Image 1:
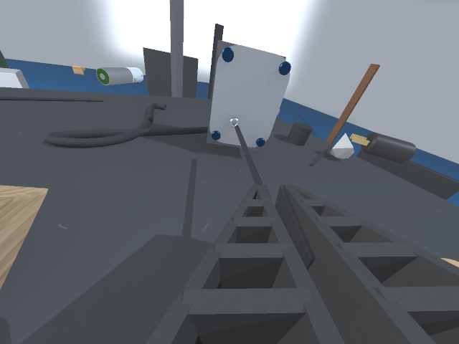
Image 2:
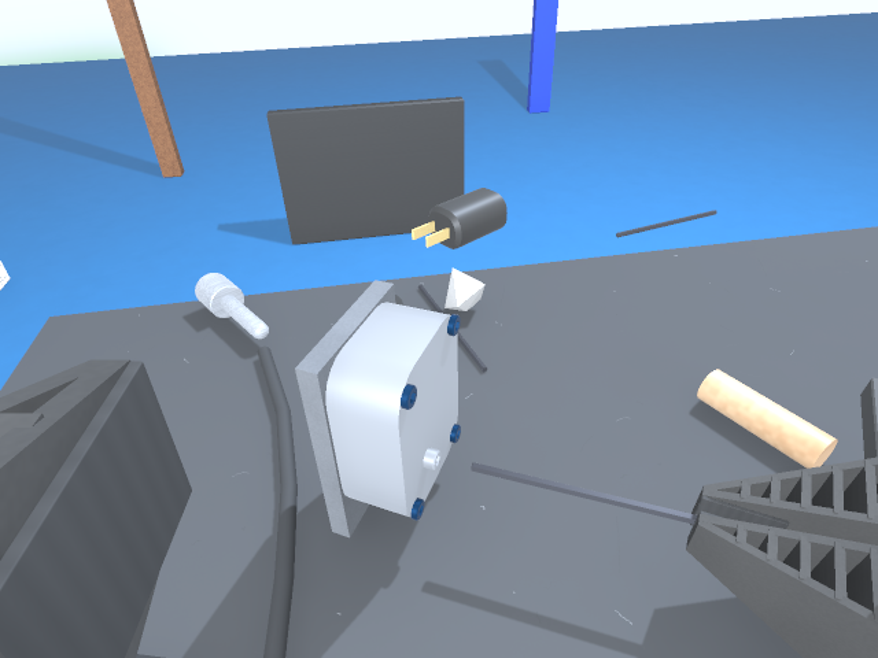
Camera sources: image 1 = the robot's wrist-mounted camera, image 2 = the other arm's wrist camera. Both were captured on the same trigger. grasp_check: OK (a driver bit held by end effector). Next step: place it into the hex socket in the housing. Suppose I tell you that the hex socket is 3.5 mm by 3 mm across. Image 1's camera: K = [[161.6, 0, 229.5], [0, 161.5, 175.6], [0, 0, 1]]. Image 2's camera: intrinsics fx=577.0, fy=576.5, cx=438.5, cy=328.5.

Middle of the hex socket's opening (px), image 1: (234, 123)
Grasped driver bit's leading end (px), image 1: (236, 127)
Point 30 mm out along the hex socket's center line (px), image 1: (239, 142)
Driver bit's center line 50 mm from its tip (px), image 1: (256, 176)
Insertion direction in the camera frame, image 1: [-0.06, -0.60, 0.80]
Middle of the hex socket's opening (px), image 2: (437, 460)
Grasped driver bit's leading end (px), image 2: (472, 466)
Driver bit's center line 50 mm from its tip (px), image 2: (643, 507)
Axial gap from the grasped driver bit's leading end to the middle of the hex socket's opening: 11 mm
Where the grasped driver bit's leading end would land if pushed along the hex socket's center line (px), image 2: (438, 456)
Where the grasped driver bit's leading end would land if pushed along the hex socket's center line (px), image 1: (235, 121)
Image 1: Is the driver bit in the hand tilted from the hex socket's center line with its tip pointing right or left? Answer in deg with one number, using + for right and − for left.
-2.8
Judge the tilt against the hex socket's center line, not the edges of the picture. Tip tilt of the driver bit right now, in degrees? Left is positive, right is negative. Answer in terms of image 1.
+2.8°
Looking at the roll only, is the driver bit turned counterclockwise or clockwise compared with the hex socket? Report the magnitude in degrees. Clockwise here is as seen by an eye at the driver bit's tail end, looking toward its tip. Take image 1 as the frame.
Hard to tell from this view: probably between 36.0° clockwise and 17.0° counterclockwise. I'd look again from closer, or from another side.
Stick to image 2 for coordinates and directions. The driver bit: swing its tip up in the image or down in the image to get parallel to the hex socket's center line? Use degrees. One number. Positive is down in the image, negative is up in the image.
-2.4
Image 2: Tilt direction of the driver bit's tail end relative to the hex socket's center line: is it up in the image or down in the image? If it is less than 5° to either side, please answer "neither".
neither
